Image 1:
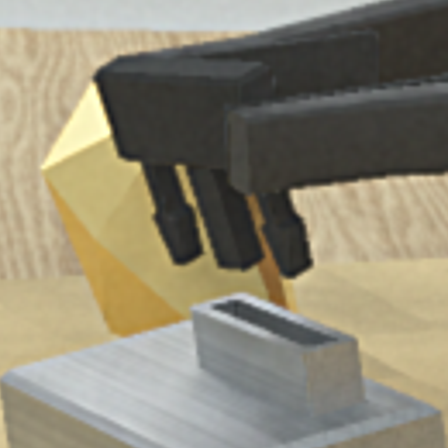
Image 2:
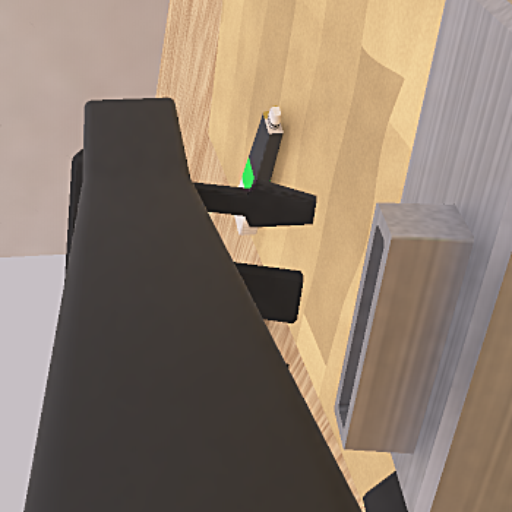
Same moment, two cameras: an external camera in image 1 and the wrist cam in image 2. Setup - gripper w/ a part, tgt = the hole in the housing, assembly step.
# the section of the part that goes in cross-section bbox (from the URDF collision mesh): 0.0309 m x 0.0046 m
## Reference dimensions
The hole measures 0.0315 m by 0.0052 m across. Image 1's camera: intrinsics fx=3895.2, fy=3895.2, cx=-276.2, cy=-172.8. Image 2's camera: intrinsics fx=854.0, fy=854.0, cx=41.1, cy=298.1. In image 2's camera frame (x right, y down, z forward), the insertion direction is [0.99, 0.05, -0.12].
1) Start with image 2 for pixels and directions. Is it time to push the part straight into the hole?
Not yet. Swing the part's tail end 6° down in the image and 8° towards the camera, pivoting on its leading end. Roll it 14° clockwise, as seen from its tail end. Move the part 4 mm down in the image and 2 mm away from the camera. Then push it straight in.
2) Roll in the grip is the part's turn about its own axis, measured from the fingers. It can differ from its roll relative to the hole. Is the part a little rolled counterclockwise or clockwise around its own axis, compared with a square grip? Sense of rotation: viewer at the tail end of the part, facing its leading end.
Counterclockwise
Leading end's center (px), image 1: (242, 265)
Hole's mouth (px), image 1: (271, 322)
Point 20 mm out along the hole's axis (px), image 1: (252, 194)
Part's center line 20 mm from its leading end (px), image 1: (202, 144)
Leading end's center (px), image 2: (300, 297)
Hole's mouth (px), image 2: (359, 332)
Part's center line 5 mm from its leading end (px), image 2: (263, 292)
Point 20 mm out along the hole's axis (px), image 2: (211, 325)
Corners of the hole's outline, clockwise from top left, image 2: (376, 222), (385, 242), (343, 430), (338, 407)
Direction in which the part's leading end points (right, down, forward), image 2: [0.95, 0.15, -0.27]
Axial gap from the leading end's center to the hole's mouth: 8 mm
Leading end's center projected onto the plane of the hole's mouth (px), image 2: (363, 300)
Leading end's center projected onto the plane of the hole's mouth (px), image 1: (250, 318)
